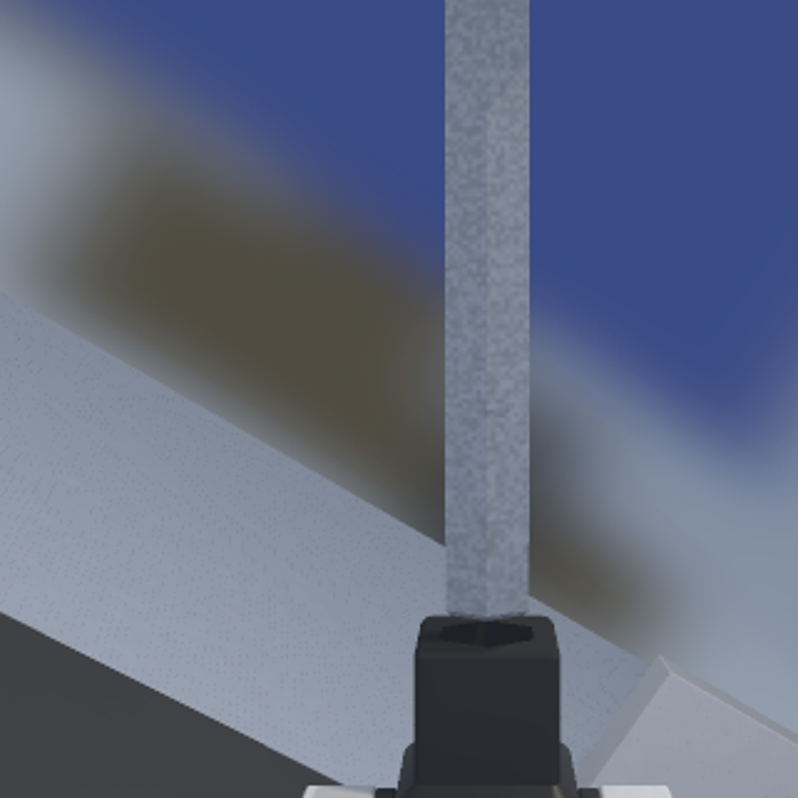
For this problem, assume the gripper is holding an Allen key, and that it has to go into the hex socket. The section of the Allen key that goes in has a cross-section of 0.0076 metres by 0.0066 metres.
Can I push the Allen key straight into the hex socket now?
Yes. It's lined up and straight, so guide it straight in.

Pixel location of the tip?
[487, 610]

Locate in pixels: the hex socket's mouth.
[487, 633]

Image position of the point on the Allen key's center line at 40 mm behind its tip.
[487, 110]

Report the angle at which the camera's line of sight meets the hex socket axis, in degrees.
75.5°

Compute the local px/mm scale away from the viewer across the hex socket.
3.2

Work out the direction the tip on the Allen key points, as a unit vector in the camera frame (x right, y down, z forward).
[0.00, 1.00, 0.04]

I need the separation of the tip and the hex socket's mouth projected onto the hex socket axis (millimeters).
1.8 mm

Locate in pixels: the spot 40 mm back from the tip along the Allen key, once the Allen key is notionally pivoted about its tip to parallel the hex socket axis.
[487, 110]
